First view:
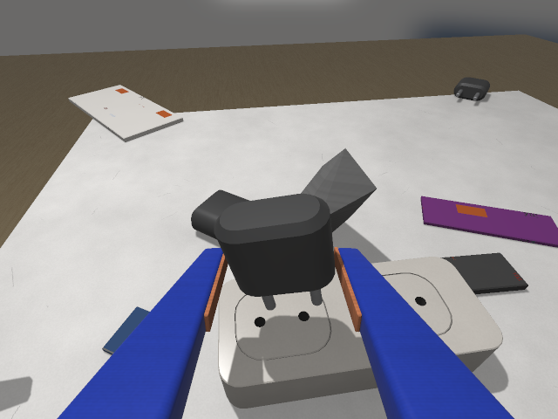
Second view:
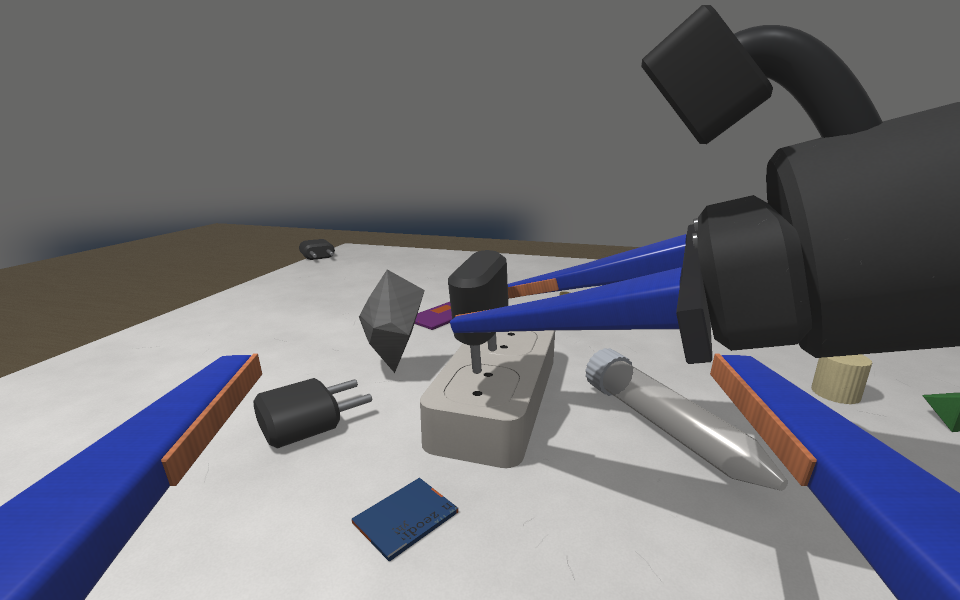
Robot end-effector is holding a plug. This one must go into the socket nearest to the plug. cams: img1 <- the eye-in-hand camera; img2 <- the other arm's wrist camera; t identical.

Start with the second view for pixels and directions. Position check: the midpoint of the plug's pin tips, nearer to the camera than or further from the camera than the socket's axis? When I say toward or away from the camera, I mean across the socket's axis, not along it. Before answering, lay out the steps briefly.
The second view: tip at [485, 360], socket at [482, 383]
The first view: tip at [293, 304], socket at [282, 319]
Let g be the gap along the axis, d the offset away from the second view's camera, and s the offset to the right in the second view
s ≈ 1.0 mm
In the second view it looks 11.1 mm out along the axis: 0.87 g + 0.48 d = 11.1
In the first view it looks 4.7 mm across the axis (right is positive): 0.91 d + 0.42 s = 4.7
Solving: g = 10.2 mm, d = 4.7 mm
=> Further

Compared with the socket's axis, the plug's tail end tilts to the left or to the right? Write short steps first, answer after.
Tip at [485, 360]
50 mm back along its center line: [477, 265]
If it were straight, that would be at [486, 259]
The difference has a component of 8.0 px to the left
At about 2.28 px/mm, that's 8.0 / 2.28 = 3.5 mm
Its tail end leans asin(3.5 / 50) = 4° that way, so its tip points to the right
=> Left

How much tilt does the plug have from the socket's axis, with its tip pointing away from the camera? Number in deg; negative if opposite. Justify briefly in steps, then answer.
If it were straight, the plug would be seen about 64° from end-on
It's seen about 54° from end-on
Its tail end leans 64 - 54 = 10° nearer to the camera, so its tip points further from the camera
=> 10

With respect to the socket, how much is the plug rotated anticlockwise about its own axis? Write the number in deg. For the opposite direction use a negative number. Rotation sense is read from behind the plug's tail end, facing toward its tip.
-8
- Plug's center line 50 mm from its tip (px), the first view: [269, 213]
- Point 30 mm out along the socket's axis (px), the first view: [282, 275]
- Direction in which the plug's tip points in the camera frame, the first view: [0.18, 0.74, 0.65]
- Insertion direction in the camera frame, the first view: [0.00, 0.75, 0.66]
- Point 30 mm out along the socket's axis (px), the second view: [483, 325]
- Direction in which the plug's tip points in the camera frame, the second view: [0.07, 0.88, 0.47]
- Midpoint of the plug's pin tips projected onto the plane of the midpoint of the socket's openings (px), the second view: [485, 378]
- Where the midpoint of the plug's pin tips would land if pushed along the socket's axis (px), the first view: [293, 316]

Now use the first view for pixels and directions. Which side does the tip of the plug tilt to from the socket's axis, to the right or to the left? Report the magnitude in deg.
Right, 10 deg
